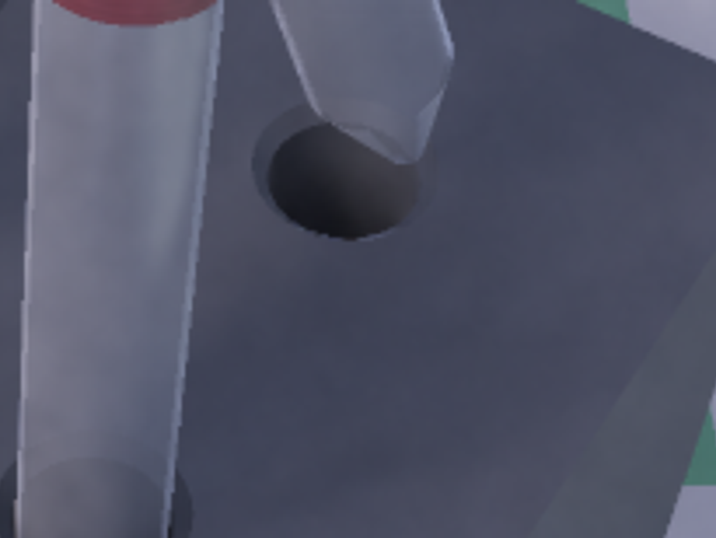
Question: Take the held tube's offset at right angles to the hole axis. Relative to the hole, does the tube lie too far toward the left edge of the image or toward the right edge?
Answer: It lies too far toward the right edge.
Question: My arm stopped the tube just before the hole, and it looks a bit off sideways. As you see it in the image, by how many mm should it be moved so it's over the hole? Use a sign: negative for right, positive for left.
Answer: +3 mm
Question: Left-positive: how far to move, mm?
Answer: 3 mm
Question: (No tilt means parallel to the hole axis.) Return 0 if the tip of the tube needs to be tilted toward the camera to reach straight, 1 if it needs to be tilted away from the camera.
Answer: 0
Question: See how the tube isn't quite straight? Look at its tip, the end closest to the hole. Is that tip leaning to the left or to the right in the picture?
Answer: Right
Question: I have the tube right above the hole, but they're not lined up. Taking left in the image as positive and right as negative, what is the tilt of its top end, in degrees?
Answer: 18°
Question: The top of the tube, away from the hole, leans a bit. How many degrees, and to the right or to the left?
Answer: 18° to the left
